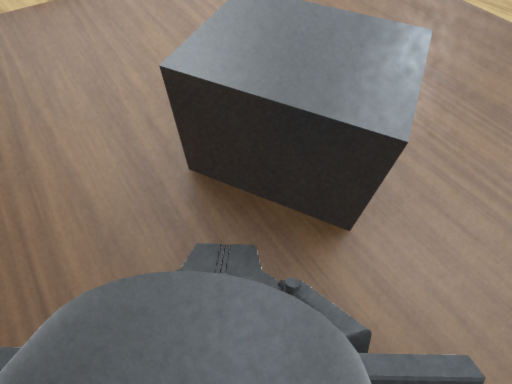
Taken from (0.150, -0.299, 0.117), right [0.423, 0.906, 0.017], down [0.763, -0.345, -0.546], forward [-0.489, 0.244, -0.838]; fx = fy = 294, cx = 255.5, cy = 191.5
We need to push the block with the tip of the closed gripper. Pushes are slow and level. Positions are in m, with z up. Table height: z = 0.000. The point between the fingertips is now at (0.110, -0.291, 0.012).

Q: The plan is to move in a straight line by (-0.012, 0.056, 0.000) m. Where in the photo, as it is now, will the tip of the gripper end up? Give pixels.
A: (333, 181)

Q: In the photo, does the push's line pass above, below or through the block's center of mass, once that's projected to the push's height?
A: Below it

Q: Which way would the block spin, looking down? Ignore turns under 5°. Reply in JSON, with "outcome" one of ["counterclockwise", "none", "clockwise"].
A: {"outcome": "counterclockwise"}

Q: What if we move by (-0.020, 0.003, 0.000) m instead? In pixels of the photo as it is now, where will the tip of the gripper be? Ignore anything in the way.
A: (215, 211)

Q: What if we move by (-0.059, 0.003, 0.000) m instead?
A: (186, 145)
